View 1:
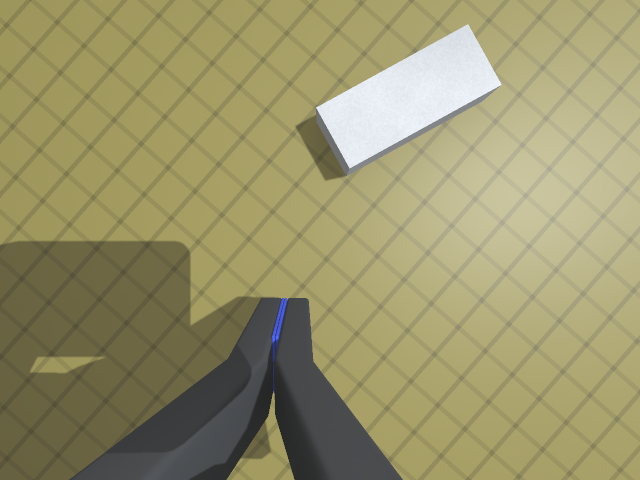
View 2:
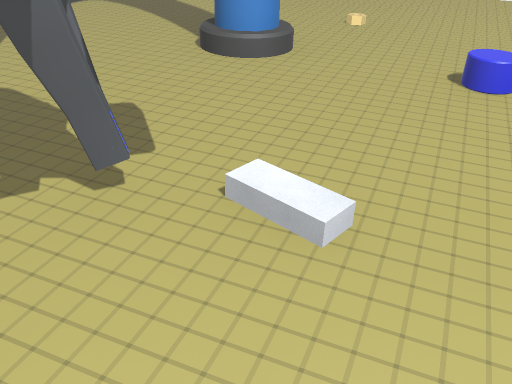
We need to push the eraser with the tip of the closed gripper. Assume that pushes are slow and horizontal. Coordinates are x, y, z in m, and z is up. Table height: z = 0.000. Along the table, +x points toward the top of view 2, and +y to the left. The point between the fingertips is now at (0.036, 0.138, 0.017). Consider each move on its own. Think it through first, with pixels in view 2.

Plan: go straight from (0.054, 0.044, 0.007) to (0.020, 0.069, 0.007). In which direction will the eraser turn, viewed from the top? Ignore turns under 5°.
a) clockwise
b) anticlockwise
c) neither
Center of mass: (287, 198)
Path: (314, 162) to (266, 198)
Looking along the push, its line passes 0.006 m right of the center of mass.
Pushing on the right turns it counterclockwise.
Answer: b

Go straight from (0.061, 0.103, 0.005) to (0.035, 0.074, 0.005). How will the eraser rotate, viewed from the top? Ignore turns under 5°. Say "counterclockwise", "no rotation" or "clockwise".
Center of mass: (287, 198)
Path: (197, 157) to (254, 185)
The line of the push goes through the center of mass.
That leaves almost no lever to turn it.
Answer: no rotation

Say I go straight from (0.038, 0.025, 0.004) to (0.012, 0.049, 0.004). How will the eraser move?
Center of mass: (287, 198)
Path: (358, 184) to (313, 214)
Looking along the push, its line passes 0.014 m left of the center of mass.
Pushing on the left turns it clockwise.
Answer: It slides, and turns clockwise by about 35° (seen from above).

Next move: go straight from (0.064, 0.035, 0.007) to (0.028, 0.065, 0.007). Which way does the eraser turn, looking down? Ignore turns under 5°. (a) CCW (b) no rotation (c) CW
Center of mass: (287, 198)
Path: (329, 154) to (274, 188)
Looking along the push, its line passes 0.008 m right of the center of mass.
Pushing on the right turns it counterclockwise.
Answer: a

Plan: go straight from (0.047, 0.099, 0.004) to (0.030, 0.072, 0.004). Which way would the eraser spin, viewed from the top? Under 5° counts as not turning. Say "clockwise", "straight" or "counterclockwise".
Center of mass: (287, 198)
Path: (202, 172) to (258, 192)
The line of the push goes through the center of mass.
That leaves almost no lever to turn it.
Answer: straight
